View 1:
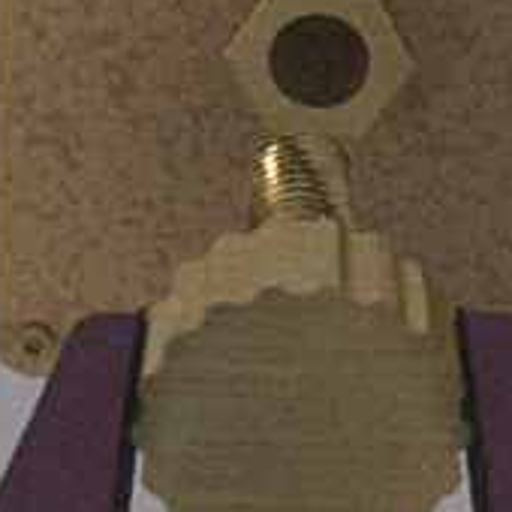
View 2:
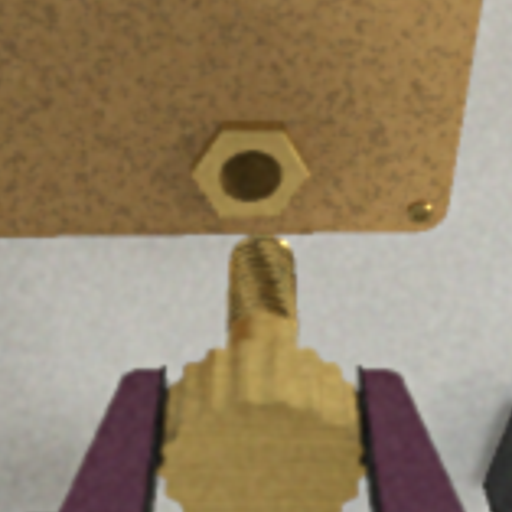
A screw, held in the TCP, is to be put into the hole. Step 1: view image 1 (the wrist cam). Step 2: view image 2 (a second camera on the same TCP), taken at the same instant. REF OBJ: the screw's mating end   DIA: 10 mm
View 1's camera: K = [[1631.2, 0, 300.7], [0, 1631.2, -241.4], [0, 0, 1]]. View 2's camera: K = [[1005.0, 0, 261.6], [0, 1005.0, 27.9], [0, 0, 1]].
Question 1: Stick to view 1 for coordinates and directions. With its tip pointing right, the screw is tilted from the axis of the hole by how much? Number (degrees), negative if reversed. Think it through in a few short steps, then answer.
Tip at x=301, y=176
30 mm back along its center line: x=301, y=375
If it were straight, that would be at x=271, y=373
The difference has a component of 29.4 px right
At about 13.44 px/mm, that's 29.4 / 13.44 = 2.2 mm
Its rear end leans asin(2.2 / 30) = 4° that way, so its tip points left
=> -4
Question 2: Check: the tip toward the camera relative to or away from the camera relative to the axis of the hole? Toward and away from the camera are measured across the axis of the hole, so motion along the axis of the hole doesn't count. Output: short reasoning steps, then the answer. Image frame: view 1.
View 1: tip at x=301, y=176, hole at x=319, y=61
View 2: tip at x=262, y=257, hole at x=250, y=176
Let g be the gap along the axis, d the offset away from view 1's camera, and s the offset to the right in view 1
s ≈ -0.1 mm
In view 1 it looks 10.5 mm out along the axis: 0.42 g + 0.91 d = 10.5
In view 2 it looks 12.0 mm out along the axis: 0.6 g - 0.78 d - 0.17 s = 12.0
Solving: g = 21.9 mm, d = 1.5 mm
=> Away
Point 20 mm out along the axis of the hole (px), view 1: x=305, y=151
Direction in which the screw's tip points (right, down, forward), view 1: [0.00, -0.25, 0.97]
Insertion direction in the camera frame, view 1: [0.07, -0.24, 0.97]
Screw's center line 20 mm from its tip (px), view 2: x=262, y=361
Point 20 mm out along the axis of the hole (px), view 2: x=259, y=256
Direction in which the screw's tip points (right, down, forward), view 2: [0.00, -0.47, 0.88]
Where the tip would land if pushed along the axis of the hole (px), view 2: x=252, y=169
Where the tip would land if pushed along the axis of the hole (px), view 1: x=316, y=74
